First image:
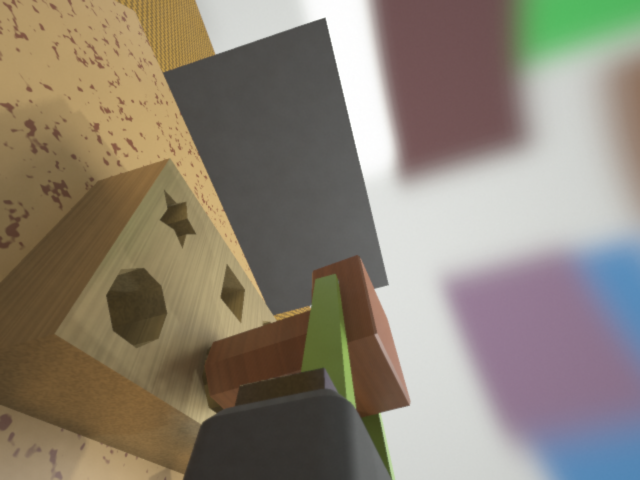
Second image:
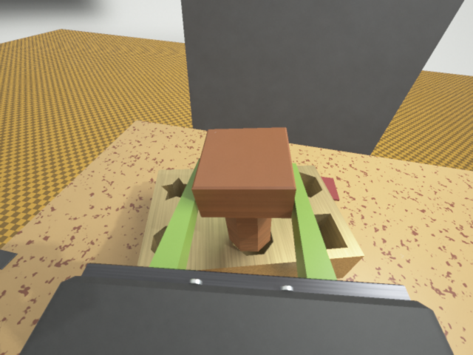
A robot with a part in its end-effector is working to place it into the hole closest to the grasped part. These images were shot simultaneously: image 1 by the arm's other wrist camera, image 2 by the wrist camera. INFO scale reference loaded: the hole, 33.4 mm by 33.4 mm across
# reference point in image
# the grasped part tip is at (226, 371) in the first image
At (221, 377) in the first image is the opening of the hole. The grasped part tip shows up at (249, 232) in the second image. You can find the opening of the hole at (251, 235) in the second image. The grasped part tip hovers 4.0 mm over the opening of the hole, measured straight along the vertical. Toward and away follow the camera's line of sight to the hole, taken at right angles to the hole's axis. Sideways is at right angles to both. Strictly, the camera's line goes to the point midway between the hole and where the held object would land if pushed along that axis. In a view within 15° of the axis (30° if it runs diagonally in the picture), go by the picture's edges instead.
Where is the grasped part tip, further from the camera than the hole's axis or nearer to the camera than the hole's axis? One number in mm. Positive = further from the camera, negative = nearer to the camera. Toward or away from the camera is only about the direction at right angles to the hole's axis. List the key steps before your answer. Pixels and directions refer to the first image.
The first image: tip at (226, 371), hole at (221, 377)
The second image: tip at (249, 232), hole at (251, 235)
Let g be the gap along the axis, d the offset away from the first image's camera, and s the offset downward in the first image
s ≈ -1.9 mm
In the first image it looks 2.9 mm out along the axis: 0.89 g + 0.46 d = 2.9
In the second image it looks -2.2 mm across the axis (right is positive): 0.67 d + 0.75 s = -2.2
Solving: g = 3.9 mm, d = -1.2 mm
=> -1.2

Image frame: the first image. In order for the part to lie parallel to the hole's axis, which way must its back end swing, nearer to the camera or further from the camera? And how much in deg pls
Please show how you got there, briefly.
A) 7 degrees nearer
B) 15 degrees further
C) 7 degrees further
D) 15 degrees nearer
If it were straight, the part would be seen about 63° from end-on
It's seen about 56° from end-on
Its back end leans 63 - 56 = 7° nearer to the camera, so its tip points further from the camera
=> C

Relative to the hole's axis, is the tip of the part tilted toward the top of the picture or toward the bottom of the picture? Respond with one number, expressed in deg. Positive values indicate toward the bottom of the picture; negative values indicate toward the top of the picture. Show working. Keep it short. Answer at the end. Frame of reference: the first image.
Tip at (226, 371)
50 mm back along its center line: (313, 345)
If it were straight, that would be at (317, 349)
The difference has a component of 4.5 px toward the top of the picture
At about 2.12 px/mm, that's 4.5 / 2.12 = 2.1 mm
Its back end leans asin(2.1 / 50) = 2° that way, so its tip points toward the bottom of the picture
=> 2
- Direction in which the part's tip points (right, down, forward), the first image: [-0.92, 0.35, 0.19]
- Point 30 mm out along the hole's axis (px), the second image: (256, 214)
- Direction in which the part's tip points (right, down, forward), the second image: [0.07, 0.70, 0.71]
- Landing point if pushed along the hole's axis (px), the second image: (249, 234)
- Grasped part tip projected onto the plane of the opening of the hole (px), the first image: (219, 373)
